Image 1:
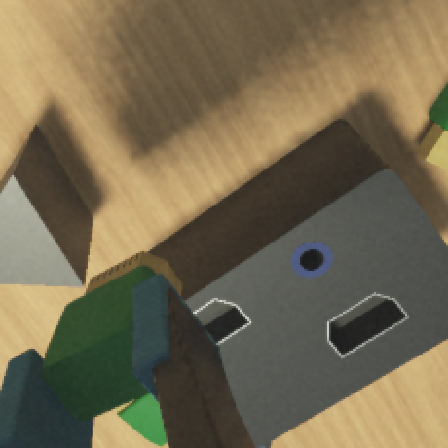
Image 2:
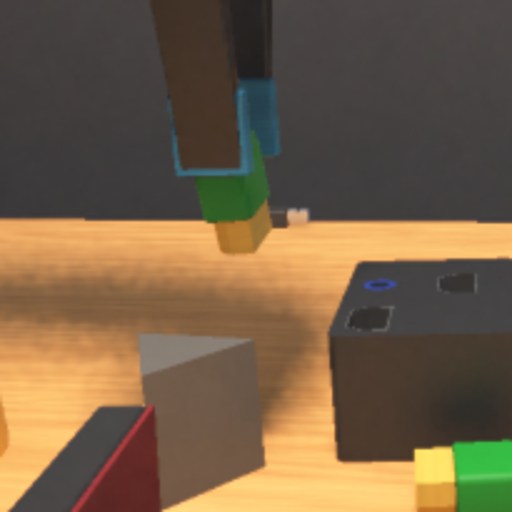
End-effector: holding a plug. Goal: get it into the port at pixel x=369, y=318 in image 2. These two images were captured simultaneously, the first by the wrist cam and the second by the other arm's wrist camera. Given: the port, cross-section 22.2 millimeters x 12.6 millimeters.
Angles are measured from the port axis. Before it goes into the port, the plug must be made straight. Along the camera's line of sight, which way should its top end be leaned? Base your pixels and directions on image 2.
Away from the camera
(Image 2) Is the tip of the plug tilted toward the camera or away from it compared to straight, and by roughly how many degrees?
Away from the camera, 5°
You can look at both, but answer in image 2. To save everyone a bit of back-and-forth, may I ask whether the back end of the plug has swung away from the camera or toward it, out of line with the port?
Toward
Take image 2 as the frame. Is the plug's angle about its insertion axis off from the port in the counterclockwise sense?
No.
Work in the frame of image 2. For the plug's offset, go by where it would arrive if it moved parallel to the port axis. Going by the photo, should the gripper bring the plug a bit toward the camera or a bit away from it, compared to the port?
A bit toward the camera, 9 mm.
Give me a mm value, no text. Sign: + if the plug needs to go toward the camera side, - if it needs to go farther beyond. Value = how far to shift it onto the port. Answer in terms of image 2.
9
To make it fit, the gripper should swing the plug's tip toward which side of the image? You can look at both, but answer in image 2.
Left
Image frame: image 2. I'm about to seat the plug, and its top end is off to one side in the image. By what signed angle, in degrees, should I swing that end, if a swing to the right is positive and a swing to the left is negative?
7°
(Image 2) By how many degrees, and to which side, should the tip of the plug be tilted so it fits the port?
7° to the left
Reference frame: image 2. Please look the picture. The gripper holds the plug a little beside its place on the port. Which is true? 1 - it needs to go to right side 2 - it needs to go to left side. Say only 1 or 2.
1
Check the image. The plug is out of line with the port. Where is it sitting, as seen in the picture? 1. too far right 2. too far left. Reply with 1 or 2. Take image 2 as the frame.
2
